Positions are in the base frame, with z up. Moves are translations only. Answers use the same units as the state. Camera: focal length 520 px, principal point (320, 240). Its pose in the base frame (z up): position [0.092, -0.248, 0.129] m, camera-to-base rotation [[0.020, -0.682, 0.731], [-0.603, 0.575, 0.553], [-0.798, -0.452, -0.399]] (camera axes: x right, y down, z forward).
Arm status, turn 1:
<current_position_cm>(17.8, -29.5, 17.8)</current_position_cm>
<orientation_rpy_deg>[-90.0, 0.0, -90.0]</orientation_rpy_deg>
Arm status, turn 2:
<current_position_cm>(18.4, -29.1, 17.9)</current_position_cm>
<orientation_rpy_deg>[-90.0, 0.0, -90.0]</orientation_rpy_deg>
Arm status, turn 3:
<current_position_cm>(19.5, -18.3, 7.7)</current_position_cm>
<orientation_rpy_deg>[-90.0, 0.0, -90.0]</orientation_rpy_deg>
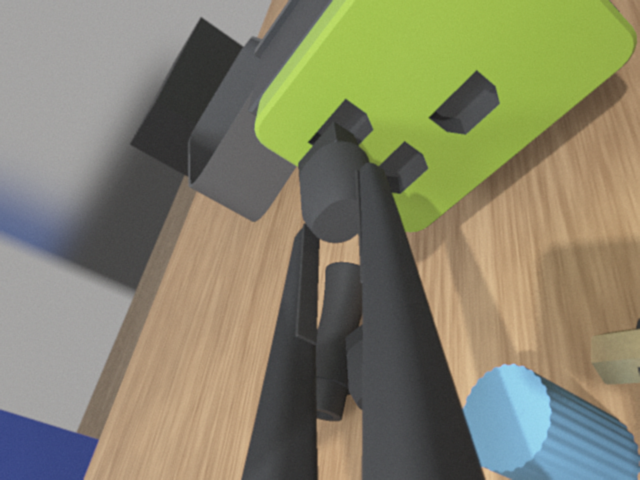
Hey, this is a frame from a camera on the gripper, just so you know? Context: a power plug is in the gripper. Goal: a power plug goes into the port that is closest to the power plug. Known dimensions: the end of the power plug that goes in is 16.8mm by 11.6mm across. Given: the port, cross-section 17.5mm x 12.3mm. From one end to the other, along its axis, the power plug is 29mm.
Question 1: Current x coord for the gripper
19.5 cm
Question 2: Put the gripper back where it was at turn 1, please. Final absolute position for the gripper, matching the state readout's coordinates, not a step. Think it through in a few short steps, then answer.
Now at (19.5, -18.3, 7.7)
Move by (-1.7, -11.2, 10.1)
x: 19.5 - 1.7 = 17.8
y: -18.3 - 11.2 = -29.5
z: 7.7 + 10.1 = 17.8
So: (17.8, -29.5, 17.8)
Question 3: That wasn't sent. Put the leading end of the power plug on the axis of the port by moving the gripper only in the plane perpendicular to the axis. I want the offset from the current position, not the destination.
(0.0, -0.6, 0.0)
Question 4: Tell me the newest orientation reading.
[-90.0, 0.0, -90.0]
